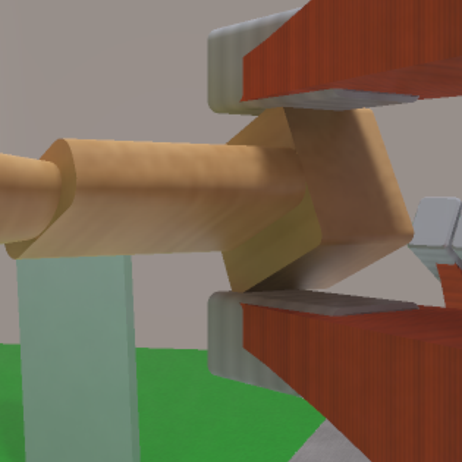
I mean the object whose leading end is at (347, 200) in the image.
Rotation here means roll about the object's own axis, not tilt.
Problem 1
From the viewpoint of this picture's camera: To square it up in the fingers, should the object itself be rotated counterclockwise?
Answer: no
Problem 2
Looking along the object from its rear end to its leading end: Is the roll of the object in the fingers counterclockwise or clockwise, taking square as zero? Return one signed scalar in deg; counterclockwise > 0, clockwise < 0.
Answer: 25
